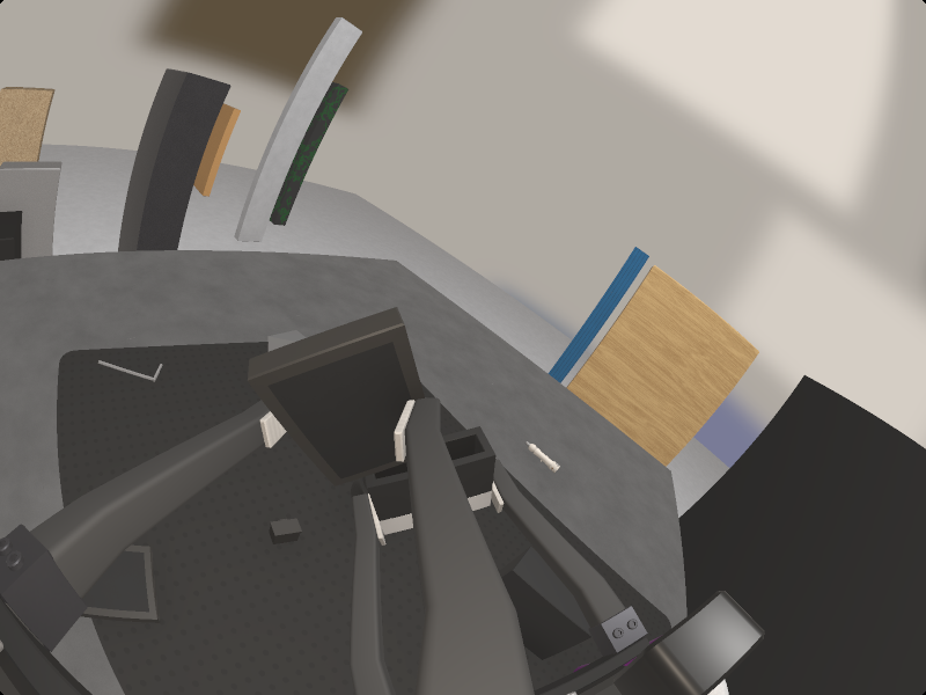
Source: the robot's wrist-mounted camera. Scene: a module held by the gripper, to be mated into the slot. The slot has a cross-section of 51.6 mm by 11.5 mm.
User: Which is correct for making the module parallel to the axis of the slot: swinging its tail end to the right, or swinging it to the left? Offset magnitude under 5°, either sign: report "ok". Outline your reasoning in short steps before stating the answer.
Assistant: Leading end at (384, 460)
50 mm back along its center line: (345, 391)
If it were straight, that would be at (364, 370)
The difference has a component of 20.1 px to the left
At about 2.88 px/mm, that's 20.1 / 2.88 = 7.0 mm
Its tail end leans asin(7.0 / 50) = 8° that way, so its leading end points to the right
=> right
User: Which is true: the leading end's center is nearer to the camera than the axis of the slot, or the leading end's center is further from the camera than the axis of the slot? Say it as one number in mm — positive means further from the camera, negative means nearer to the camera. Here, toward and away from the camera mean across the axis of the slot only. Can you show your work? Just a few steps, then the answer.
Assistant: Leading end at (384, 460), slot at (427, 456)
Gap along the axis ≈ 5.0 mm
Pushed straight in, it lands at (386, 467)
Its miss has a component of 5.1 px nearer to the camera
Scale that way ≈ 1.71 px/mm
Offset = 5.1 / 1.71 = 3.0 mm
=> -3.0
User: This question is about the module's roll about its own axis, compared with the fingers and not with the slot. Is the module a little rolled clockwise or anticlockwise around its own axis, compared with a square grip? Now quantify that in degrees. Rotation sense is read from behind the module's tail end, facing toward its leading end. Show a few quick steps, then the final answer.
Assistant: Across its leading end, its midline runs from (334, 477) to (435, 442)
Square in the fingers, that would run from (335, 458) to (438, 461)
So it's rolled about 23° anticlockwise
=> 23° anticlockwise
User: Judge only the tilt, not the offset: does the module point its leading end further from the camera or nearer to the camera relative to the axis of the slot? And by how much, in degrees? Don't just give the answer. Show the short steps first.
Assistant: Leading end at (384, 460)
50 mm back along its center line: (345, 391)
If it were straight, that would be at (364, 370)
The difference has a component of 15.1 px nearer to the camera
At about 1.81 px/mm, that's 15.1 / 1.81 = 8.3 mm
Its tail end leans asin(8.3 / 50) = 10° that way, so its leading end points further from the camera
=> 10° further
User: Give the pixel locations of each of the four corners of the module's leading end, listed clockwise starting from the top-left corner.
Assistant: (333, 469), (433, 435), (439, 449), (336, 485)
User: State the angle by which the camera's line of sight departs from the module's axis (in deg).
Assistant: 32
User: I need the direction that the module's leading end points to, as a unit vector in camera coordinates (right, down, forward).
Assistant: [0.09, 0.70, 0.70]
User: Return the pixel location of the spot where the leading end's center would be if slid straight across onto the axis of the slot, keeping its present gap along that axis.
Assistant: (426, 449)
